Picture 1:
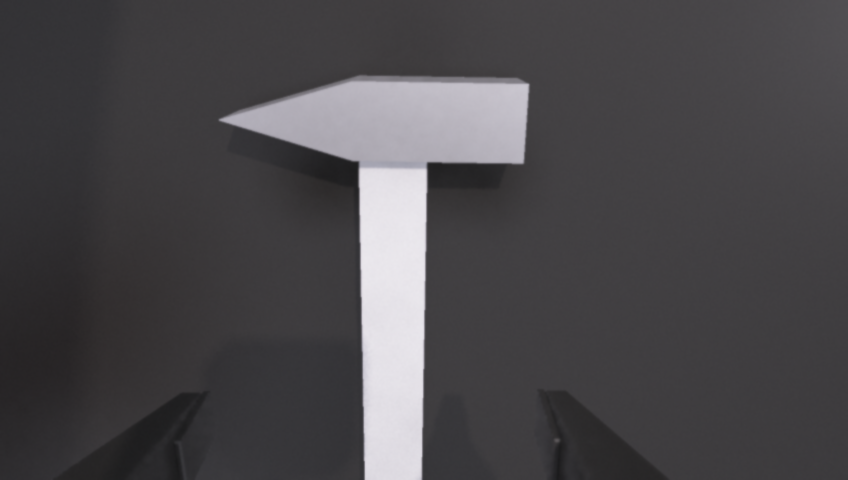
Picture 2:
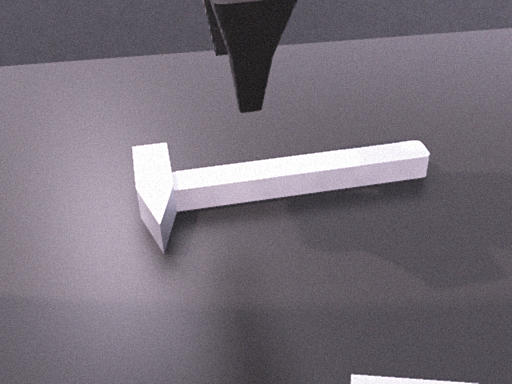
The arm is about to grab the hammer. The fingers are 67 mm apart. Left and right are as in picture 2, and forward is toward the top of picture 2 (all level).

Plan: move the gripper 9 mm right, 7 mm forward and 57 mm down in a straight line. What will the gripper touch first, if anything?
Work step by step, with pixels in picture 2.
Path of the gripper's tip: (236, 79) to (255, 159)
Height above the table: 78 mm to 21 mm
Nothing is in the way.
Answer: Nothing
